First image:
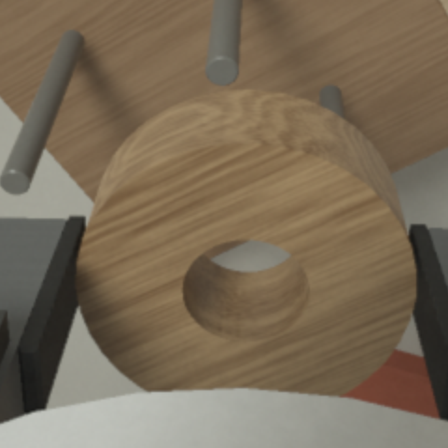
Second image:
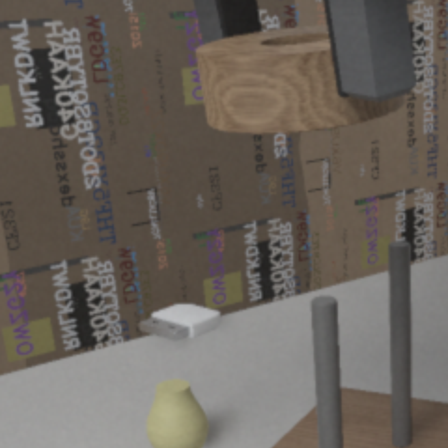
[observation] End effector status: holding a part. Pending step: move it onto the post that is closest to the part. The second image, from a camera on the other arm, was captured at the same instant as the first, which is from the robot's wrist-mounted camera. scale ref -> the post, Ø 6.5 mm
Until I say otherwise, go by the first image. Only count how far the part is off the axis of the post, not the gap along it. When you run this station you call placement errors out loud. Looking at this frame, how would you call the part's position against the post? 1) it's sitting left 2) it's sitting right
2
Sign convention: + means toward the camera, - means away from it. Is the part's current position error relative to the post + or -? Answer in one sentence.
The error is -.
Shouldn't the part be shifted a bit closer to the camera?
Yes
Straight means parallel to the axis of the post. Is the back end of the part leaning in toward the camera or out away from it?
toward
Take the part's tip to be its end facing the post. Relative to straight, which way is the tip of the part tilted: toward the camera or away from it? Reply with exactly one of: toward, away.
away
